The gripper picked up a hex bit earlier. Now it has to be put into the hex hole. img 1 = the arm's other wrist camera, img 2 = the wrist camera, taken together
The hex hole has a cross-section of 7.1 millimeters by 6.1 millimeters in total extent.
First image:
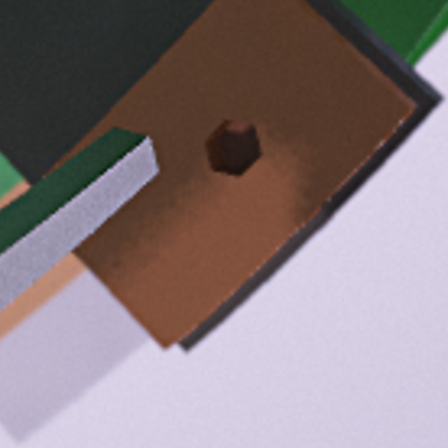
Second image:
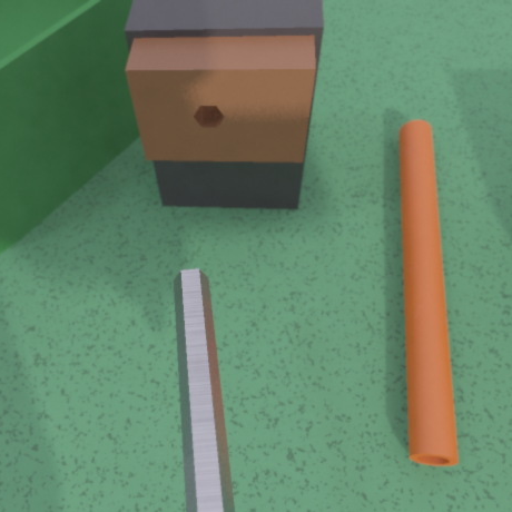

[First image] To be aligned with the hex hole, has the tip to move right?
yes
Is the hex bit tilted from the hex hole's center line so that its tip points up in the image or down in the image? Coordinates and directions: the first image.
up
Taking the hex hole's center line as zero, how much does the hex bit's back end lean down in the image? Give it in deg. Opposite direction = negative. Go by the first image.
12
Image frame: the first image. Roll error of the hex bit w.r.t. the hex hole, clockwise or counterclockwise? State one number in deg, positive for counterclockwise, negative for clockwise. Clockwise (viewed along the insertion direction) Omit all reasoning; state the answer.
-2
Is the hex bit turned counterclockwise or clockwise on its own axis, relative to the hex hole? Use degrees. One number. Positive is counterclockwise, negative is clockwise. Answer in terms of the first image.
-2
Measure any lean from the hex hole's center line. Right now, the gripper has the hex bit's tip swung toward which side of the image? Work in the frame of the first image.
Right
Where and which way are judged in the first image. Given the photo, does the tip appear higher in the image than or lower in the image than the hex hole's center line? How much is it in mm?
higher, 1.5 mm
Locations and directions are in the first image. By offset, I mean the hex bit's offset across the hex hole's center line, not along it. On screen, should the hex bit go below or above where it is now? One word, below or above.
below
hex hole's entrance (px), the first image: (233, 148)
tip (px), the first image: (125, 160)
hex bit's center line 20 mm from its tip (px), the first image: (36, 231)
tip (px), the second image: (190, 277)
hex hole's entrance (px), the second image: (208, 116)
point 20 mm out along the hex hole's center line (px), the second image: (200, 185)
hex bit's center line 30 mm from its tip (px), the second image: (204, 440)
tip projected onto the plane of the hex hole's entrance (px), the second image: (209, 123)
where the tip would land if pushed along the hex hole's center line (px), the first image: (221, 136)
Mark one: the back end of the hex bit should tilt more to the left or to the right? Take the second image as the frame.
left
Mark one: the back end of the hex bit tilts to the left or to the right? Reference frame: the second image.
right
